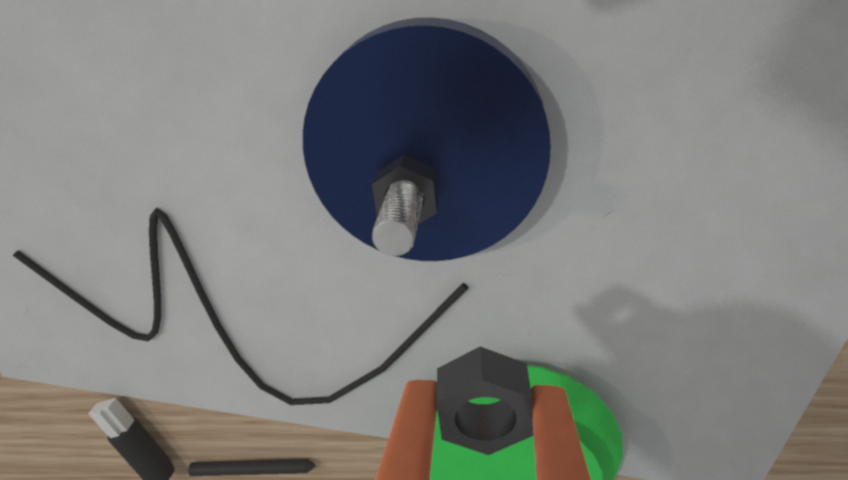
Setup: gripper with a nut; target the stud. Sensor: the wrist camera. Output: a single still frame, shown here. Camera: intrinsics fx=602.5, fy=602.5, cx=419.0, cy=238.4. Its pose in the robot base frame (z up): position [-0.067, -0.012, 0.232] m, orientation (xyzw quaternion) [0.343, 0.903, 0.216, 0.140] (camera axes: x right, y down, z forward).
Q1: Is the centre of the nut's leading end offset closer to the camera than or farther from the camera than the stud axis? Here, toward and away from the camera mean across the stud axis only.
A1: Farther
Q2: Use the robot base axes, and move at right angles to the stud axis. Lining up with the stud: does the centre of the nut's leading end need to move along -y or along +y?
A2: -y
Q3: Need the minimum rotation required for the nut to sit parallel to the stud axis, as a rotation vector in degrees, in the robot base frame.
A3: [4, 1, 0]
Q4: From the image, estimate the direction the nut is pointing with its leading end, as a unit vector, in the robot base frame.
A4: [0.02, -0.07, -1.00]
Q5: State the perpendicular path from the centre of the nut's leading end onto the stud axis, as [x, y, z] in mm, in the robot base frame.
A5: [11.7, -25.7, 0.0]
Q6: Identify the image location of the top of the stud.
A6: (392, 238)
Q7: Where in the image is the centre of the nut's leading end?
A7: (483, 383)
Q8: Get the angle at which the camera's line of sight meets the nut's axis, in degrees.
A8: 45°
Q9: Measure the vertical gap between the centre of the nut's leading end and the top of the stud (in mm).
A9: 43.2 mm
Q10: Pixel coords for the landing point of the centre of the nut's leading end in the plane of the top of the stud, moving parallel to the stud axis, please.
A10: (485, 276)
